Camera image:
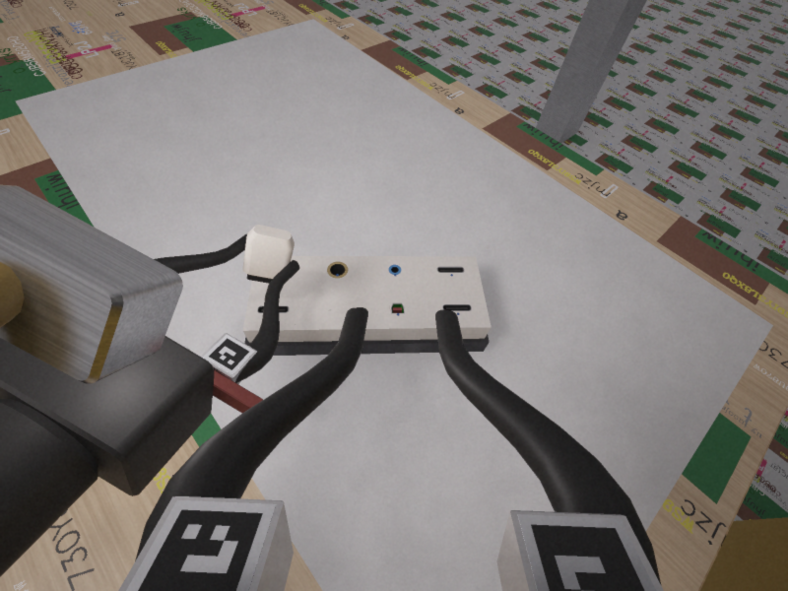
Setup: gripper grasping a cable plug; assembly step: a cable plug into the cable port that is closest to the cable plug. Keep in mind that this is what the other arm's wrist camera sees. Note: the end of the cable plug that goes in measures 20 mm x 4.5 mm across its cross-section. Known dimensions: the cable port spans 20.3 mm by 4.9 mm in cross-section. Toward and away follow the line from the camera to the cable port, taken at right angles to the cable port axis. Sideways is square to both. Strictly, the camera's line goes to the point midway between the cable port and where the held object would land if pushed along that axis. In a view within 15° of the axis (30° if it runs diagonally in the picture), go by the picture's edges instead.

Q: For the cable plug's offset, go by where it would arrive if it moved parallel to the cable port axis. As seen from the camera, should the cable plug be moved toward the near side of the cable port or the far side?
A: near
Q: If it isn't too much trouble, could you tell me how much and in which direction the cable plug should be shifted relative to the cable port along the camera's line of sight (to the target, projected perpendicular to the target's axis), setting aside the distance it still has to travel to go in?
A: 2 mm toward the camera
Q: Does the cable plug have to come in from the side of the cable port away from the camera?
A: Yes
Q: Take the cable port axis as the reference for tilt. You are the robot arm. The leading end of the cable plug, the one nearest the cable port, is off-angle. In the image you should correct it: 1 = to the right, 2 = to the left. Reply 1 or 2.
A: 1
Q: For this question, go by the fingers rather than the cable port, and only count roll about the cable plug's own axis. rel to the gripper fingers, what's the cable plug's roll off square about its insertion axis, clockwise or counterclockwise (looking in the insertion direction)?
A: counterclockwise
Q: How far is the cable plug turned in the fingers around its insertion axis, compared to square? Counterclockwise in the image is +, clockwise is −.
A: 28°
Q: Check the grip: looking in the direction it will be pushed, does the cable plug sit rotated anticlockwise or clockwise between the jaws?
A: It sits rotated anticlockwise between the jaws.
